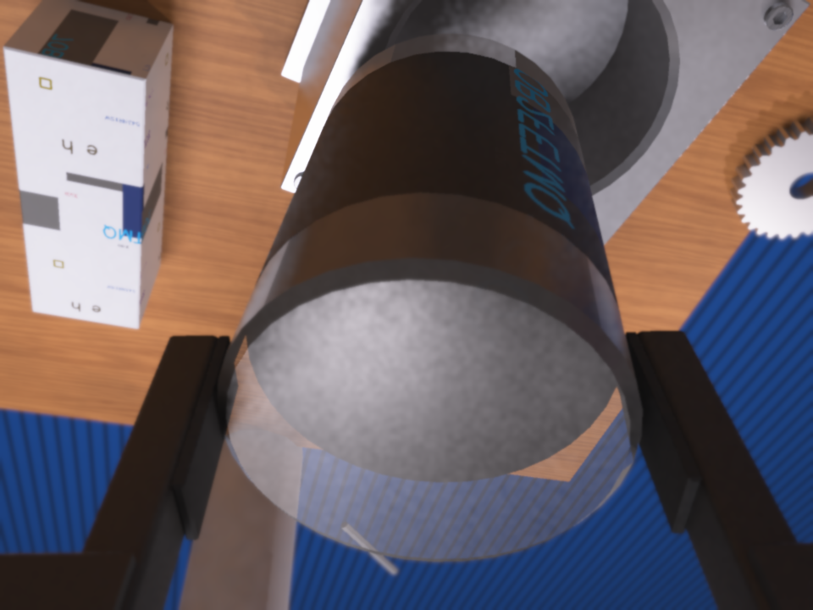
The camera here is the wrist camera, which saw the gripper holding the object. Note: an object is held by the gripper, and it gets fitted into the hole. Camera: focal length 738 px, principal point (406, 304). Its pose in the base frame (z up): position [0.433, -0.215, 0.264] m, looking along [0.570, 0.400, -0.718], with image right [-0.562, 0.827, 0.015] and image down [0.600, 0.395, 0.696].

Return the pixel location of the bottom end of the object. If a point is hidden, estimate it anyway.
(448, 159)

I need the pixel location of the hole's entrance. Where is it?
(526, 97)

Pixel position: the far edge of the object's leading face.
(469, 257)

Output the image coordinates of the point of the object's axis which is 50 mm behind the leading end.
(439, 270)

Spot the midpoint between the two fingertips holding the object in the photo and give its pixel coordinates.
(427, 358)

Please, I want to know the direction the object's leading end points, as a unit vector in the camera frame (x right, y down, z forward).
[0.08, -0.60, 0.79]

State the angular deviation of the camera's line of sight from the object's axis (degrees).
25.9°

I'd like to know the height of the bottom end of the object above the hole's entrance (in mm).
15.0 mm

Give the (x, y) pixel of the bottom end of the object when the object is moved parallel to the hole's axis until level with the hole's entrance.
(445, 128)

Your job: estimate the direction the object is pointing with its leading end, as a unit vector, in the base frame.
[0.04, 0.15, -0.99]

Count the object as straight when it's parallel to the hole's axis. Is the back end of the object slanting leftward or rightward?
It slants leftward.

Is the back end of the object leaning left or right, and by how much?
Left, 3.9°

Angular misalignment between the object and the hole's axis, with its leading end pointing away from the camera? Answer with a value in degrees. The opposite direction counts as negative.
8.1

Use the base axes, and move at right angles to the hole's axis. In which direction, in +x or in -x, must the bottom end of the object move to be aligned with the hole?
-x

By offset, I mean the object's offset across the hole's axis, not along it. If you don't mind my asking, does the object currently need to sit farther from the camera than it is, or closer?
closer

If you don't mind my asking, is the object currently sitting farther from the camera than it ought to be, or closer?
farther
